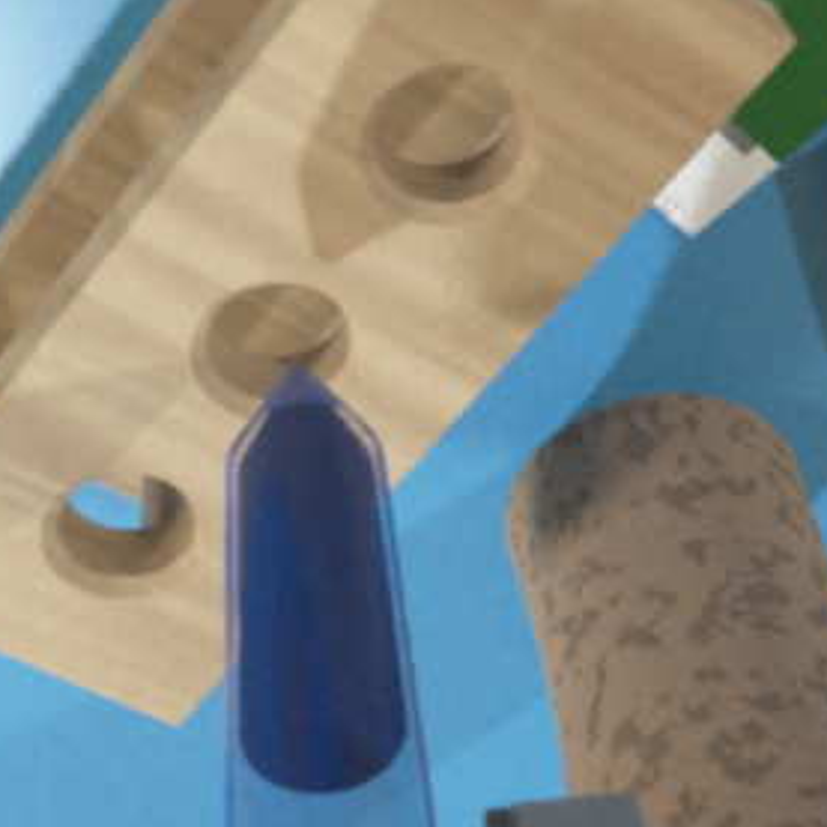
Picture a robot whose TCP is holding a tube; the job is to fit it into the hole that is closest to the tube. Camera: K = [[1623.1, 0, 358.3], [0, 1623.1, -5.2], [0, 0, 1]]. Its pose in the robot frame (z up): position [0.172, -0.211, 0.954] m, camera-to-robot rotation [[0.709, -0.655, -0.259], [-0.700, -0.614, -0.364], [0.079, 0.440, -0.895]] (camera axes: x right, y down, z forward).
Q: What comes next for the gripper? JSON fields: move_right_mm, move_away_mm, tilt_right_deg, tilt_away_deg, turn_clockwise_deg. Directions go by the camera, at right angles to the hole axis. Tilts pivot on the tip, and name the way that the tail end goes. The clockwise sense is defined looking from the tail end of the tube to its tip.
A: {"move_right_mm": -1.4, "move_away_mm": 4.3, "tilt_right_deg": 0, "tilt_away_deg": 4, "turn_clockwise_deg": 0}

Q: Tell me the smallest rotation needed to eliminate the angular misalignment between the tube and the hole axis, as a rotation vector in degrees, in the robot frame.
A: [3, -3, 0]

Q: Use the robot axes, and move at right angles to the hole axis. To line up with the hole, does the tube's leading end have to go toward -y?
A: Yes

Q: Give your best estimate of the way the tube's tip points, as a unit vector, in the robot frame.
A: [-0.05, -0.06, -1.00]

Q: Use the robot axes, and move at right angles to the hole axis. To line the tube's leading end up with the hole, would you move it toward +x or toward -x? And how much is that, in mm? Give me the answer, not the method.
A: -x, 4 mm

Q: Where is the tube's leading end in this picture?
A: (300,383)

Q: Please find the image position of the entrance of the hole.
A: (280,352)

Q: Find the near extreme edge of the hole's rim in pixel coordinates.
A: (276,293)

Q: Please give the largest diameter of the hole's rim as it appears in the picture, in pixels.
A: 147 px

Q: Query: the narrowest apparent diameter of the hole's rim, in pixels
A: 117 px

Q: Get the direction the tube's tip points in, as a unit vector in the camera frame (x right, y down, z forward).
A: [-0.07, -0.37, 0.92]

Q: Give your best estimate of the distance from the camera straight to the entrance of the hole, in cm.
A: 13.3 cm

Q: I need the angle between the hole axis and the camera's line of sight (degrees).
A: 39°

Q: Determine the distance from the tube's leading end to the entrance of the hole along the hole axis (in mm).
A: 9 mm

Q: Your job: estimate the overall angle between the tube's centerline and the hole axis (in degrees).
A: 4°
